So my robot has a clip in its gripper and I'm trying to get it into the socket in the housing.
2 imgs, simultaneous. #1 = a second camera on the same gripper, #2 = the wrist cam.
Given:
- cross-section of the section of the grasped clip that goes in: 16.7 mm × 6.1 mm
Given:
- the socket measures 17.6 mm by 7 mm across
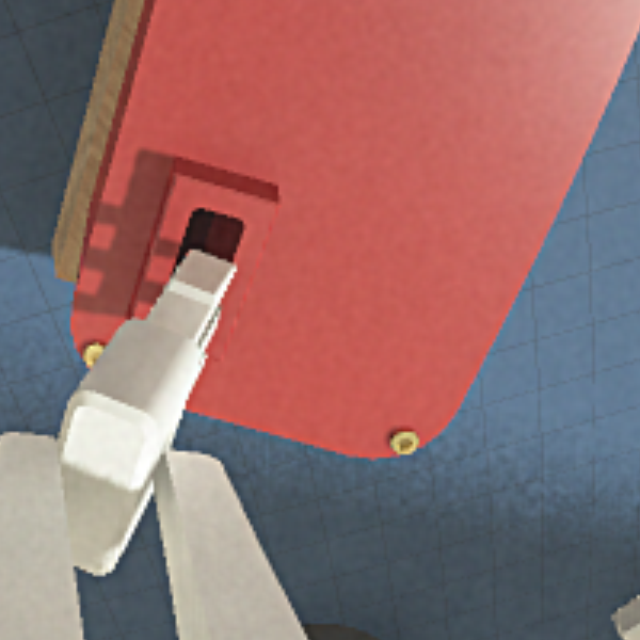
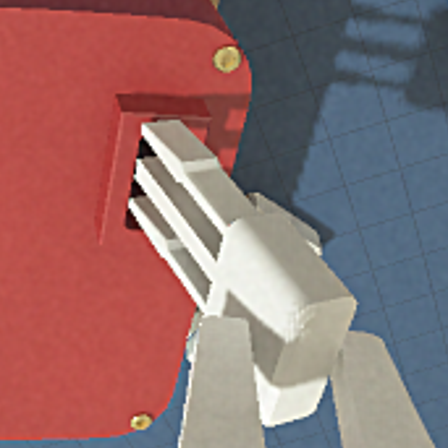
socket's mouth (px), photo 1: x=200, y=272
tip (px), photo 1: x=197, y=307
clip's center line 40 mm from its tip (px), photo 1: x=102, y=470
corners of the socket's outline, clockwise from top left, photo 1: x=193, y=205, x=247, y=220, x=205, y=336, x=155, y=322
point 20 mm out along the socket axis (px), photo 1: x=201, y=357
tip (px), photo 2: x=153, y=164
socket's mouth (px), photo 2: x=153, y=184
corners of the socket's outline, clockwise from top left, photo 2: x=140, y=134, x=186, y=136, x=165, y=230, x=122, y=229
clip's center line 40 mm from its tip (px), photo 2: x=292, y=346
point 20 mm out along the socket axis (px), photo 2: x=181, y=265
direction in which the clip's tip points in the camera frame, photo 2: [-0.42, -0.70, 0.58]
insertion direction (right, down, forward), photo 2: [-0.18, -0.72, 0.67]
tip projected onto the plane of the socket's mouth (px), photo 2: x=152, y=160
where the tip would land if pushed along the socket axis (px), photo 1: x=197, y=303
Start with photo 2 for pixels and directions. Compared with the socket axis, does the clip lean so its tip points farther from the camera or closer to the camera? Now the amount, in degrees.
closer, 7°
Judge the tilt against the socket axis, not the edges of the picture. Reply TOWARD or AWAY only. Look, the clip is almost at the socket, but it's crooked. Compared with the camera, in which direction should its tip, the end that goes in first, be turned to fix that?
AWAY
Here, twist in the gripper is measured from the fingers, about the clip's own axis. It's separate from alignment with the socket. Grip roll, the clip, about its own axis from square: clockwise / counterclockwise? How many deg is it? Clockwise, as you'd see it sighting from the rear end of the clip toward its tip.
clockwise, 1°
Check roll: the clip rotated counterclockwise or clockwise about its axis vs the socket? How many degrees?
counterclockwise, 2°
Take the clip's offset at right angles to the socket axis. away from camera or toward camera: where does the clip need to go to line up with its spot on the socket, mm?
away from camera, 4 mm
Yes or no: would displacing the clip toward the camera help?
No
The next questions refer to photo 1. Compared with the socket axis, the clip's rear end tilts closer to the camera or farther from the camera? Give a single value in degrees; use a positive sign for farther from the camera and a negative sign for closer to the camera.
-6
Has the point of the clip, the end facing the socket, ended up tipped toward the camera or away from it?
Away from it
